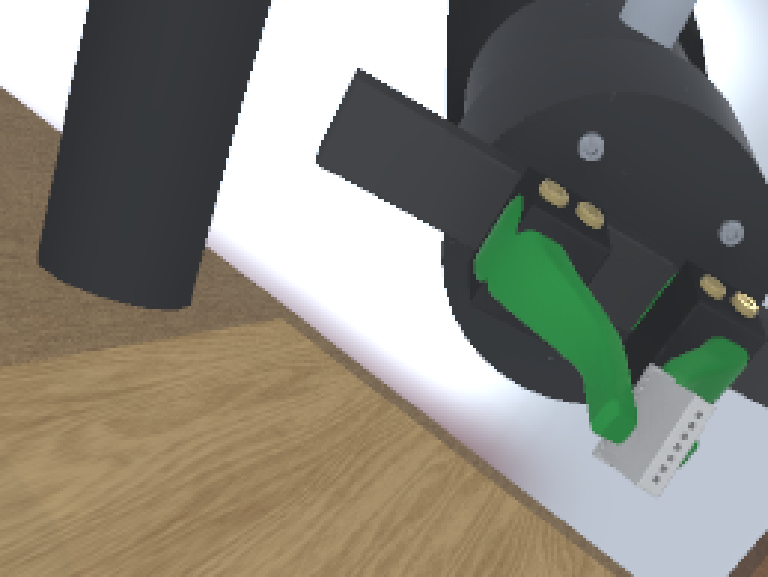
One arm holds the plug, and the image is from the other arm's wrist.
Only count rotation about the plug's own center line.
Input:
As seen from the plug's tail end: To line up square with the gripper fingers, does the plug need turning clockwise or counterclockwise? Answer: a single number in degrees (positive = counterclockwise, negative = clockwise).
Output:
-5

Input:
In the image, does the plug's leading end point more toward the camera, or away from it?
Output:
toward

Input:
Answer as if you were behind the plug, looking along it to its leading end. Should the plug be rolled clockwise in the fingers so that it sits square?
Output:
yes

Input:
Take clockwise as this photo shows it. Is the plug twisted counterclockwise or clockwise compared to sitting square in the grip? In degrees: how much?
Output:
5° clockwise
